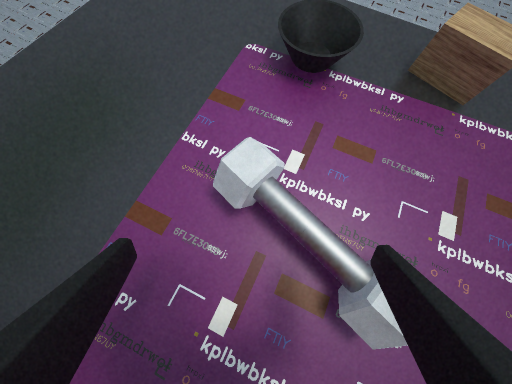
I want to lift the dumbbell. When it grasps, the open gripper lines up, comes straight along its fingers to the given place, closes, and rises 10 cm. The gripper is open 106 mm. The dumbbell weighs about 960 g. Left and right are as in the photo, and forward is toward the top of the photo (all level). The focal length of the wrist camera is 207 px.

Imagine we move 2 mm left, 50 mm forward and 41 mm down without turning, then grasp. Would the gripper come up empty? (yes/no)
yes

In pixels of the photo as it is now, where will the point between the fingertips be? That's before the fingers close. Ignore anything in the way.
(250, 181)
